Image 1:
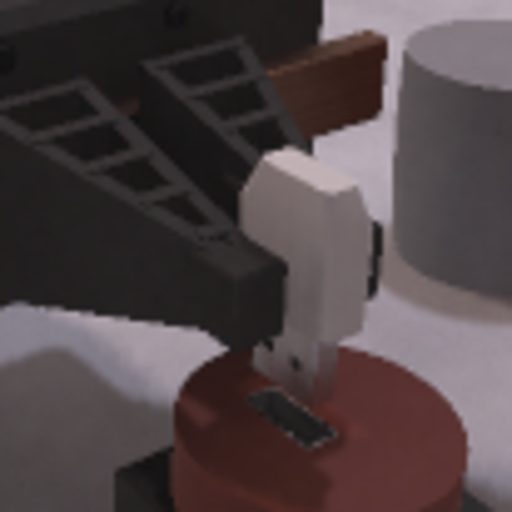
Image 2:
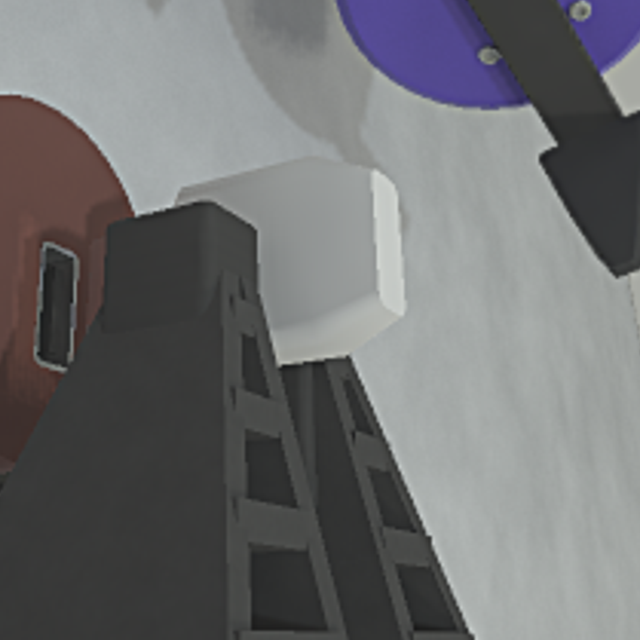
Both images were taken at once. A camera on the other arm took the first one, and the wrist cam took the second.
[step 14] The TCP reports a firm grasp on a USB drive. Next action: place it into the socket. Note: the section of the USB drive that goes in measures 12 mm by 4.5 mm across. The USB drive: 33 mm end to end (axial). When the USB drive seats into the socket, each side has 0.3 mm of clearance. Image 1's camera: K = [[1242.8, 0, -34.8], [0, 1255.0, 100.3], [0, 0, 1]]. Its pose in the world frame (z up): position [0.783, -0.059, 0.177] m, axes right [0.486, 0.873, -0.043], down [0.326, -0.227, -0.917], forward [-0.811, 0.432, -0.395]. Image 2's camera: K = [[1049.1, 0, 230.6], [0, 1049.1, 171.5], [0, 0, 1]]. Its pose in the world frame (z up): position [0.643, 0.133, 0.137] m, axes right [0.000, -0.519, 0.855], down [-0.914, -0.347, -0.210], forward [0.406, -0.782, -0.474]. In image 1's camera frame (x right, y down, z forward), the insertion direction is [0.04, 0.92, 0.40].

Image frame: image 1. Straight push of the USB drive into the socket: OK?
Yes. It's lined up and straight, so slide it straight in.

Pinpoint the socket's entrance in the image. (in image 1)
[290, 416]

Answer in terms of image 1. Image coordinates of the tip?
[291, 383]

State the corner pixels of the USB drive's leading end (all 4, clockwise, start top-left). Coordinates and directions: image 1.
[250, 366], [274, 357], [334, 400], [309, 410]

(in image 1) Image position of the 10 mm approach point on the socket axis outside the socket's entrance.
[294, 357]

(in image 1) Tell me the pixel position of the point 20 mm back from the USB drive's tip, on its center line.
[301, 258]

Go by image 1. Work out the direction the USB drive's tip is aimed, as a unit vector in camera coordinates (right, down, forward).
[0.03, 0.92, 0.39]

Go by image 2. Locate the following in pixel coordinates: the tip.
[100, 299]

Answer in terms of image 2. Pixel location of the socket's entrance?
[56, 306]

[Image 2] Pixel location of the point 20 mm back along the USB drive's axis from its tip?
[262, 266]

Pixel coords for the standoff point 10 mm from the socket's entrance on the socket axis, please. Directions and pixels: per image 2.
[131, 292]

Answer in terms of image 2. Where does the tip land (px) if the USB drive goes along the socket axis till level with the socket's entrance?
[57, 307]

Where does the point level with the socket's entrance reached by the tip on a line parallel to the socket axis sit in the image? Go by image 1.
[289, 416]

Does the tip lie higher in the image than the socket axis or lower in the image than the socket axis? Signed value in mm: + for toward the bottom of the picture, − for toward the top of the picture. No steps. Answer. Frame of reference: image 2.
0.1
